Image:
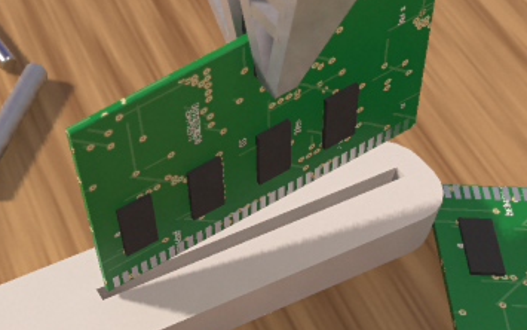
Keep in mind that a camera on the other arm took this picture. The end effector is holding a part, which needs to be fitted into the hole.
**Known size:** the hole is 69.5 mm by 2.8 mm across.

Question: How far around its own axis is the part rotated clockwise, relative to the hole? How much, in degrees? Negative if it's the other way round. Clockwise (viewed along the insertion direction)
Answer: -1
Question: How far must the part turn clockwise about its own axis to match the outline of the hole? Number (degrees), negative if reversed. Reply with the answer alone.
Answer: 1
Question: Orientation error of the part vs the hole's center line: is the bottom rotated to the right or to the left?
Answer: right
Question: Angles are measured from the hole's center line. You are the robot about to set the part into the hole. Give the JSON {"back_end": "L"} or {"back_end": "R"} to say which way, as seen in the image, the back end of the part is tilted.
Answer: {"back_end": "L"}
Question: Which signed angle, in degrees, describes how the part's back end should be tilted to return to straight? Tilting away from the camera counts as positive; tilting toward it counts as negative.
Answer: +7°
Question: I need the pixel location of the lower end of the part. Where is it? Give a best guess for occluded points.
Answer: (261, 205)
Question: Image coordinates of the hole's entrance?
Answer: (255, 230)
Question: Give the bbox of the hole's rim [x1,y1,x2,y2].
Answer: [96, 167, 404, 299]
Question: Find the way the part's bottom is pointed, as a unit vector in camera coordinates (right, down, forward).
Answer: [0.22, 0.57, 0.80]
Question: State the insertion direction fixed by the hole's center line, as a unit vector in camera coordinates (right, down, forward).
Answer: [0.05, 0.64, 0.77]
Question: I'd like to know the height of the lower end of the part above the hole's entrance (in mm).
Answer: 7.7 mm
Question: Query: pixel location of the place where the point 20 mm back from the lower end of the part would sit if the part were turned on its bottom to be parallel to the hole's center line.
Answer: (278, 133)
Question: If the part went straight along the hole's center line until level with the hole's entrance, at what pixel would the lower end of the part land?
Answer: (255, 230)
